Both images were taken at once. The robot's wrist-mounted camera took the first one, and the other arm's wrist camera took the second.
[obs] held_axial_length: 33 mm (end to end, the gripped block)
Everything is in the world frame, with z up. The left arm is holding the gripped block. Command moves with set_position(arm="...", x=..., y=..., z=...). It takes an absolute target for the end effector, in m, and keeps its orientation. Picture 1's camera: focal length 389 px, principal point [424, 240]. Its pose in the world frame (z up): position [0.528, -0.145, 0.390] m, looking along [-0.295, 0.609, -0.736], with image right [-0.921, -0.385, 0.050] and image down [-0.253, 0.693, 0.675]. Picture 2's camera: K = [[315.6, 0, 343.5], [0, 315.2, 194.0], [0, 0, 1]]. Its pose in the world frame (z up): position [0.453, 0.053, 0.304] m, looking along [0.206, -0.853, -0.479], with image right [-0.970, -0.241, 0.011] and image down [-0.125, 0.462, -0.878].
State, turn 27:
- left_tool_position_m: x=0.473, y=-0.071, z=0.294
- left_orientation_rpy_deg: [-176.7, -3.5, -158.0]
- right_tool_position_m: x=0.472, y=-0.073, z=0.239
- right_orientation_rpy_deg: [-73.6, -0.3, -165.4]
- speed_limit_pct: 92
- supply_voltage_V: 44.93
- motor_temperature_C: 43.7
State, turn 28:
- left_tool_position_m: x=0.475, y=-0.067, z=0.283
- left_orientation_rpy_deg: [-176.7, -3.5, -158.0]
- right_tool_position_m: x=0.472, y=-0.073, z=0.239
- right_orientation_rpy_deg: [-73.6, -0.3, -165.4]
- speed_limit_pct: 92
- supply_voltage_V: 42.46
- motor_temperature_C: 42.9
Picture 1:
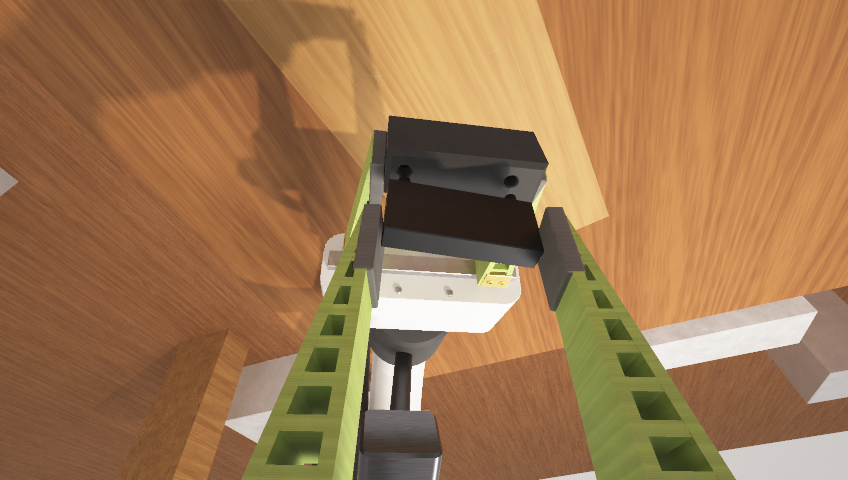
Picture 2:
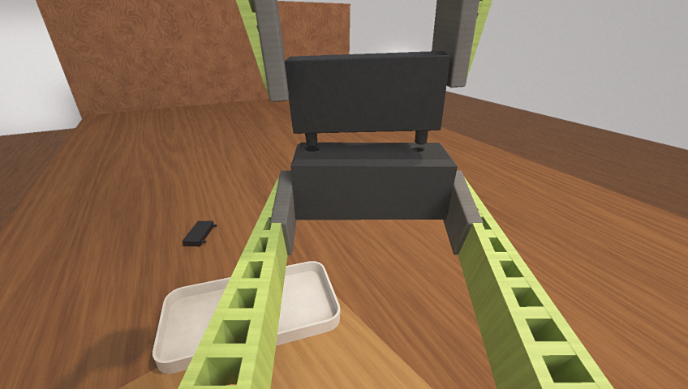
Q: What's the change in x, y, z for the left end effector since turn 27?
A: x=0.002, y=0.004, z=-0.011
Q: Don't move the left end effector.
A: set_position(arm="left", x=0.475, y=-0.067, z=0.283)
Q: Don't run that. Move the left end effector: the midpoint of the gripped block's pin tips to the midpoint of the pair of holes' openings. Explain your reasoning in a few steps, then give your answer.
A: Now at x=0.475, y=-0.067, z=0.283
Move by x=0.001, y=-0.003, z=-0.003
x: 0.475 + 0.001 = 0.476
y: -0.067 - 0.003 = -0.070
z: 0.283 - 0.003 = 0.280
Answer: set_position(arm="left", x=0.476, y=-0.070, z=0.280)
